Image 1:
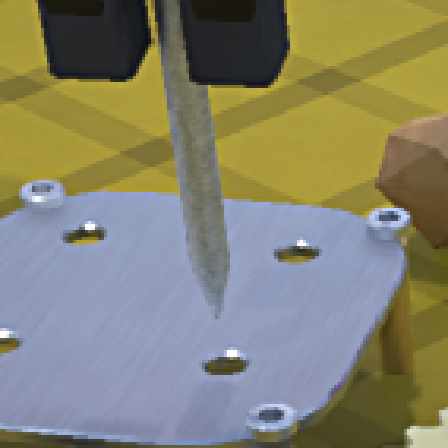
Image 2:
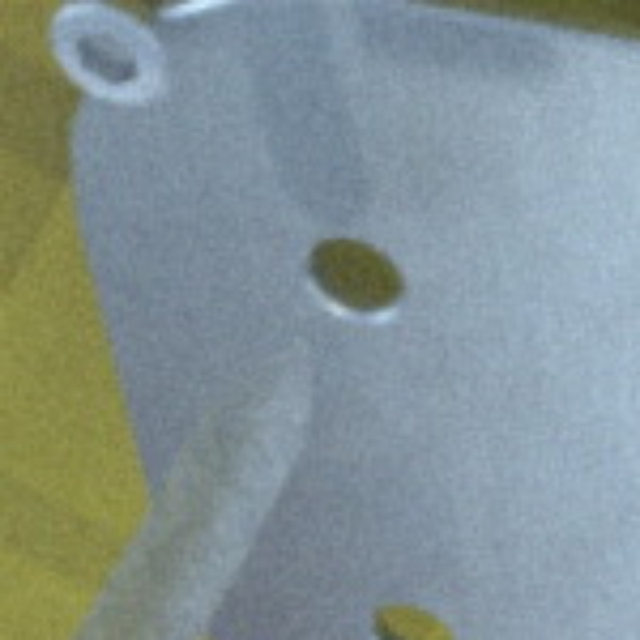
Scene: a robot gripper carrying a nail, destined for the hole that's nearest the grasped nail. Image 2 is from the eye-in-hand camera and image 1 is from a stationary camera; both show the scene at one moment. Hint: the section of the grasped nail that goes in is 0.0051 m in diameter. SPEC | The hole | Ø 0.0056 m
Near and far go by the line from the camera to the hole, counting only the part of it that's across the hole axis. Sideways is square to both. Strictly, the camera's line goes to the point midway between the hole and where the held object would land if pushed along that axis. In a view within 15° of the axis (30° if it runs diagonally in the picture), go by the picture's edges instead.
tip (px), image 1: [217, 316]
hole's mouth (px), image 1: [225, 363]
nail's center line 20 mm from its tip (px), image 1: [198, 177]
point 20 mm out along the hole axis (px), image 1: [211, 226]
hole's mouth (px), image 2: [353, 280]
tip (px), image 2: [307, 339]
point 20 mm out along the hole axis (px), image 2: [228, 490]
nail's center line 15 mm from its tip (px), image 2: [214, 503]
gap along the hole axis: 8 mm
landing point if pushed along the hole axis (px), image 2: [351, 265]
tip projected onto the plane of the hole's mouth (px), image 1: [222, 367]

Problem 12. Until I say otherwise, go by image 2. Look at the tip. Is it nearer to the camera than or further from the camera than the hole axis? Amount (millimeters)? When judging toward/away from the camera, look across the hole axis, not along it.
1 mm nearer

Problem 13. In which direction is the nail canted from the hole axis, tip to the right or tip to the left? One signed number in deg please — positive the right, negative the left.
-1

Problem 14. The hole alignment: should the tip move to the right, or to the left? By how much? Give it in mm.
1 mm right
